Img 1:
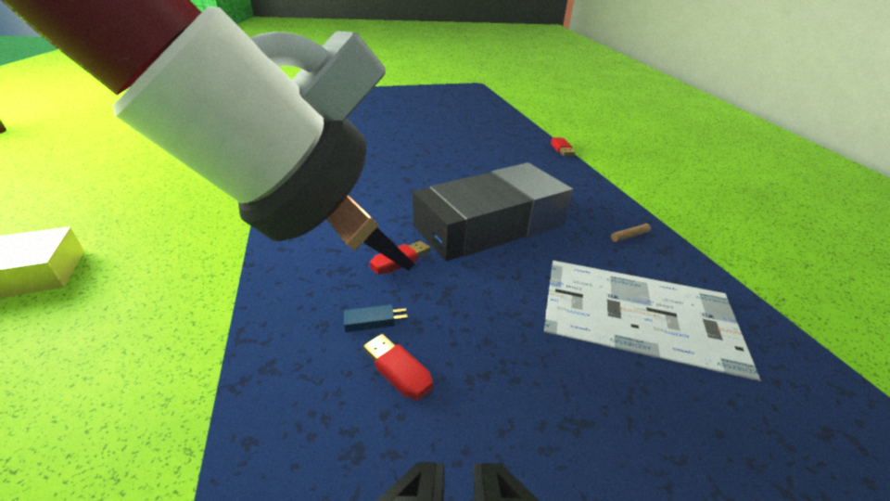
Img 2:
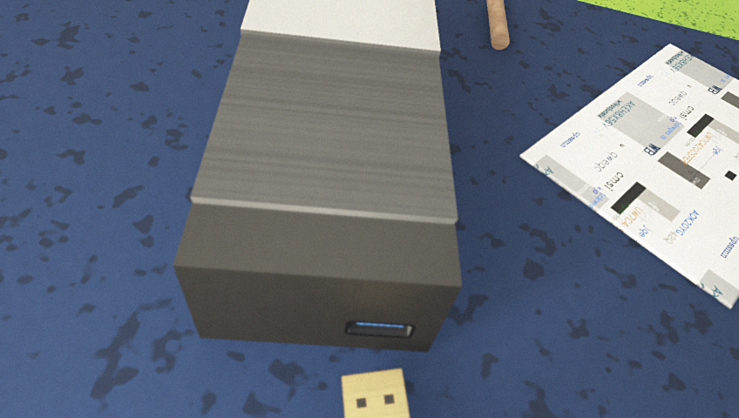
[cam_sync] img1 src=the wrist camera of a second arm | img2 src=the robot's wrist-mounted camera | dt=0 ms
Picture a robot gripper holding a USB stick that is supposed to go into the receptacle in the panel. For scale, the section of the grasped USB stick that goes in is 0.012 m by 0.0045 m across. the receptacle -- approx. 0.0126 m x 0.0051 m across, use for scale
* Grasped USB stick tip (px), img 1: x=425, y=246
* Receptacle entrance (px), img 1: x=437, y=240
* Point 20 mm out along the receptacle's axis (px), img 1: x=411, y=248
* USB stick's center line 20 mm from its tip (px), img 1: x=400, y=256
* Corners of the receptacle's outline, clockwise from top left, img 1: x=433, y=232, x=442, y=242, x=441, y=248, x=433, y=238
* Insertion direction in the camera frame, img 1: [0.87, -0.27, 0.42]
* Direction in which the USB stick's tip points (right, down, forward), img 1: [0.79, -0.34, 0.51]
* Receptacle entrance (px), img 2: x=379, y=329
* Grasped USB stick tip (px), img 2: x=371, y=375
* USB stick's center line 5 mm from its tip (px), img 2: x=375, y=400
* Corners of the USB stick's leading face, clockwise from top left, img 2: x=341, y=375, x=401, y=367, x=401, y=375, x=342, y=382
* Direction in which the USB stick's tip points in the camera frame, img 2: [-0.12, -0.79, 0.60]
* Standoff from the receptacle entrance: 8 mm
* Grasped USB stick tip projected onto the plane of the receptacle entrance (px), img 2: x=372, y=335
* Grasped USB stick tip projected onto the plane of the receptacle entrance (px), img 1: x=436, y=243
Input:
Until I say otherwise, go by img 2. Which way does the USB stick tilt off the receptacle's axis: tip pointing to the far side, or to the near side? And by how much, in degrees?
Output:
1 degree to the near side
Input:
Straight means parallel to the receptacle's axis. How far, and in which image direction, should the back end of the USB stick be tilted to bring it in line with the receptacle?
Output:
8° to the left
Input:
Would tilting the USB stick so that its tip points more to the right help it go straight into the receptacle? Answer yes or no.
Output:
yes
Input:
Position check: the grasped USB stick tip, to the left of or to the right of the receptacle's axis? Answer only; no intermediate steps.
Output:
Left
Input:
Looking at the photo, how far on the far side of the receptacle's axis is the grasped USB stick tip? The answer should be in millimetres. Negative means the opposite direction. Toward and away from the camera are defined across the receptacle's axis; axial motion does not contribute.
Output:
3
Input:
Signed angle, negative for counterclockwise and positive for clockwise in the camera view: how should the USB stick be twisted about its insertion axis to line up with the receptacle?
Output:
8°
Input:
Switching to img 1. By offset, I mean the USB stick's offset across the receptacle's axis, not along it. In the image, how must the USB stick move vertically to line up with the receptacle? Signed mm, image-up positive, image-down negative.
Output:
+2 mm
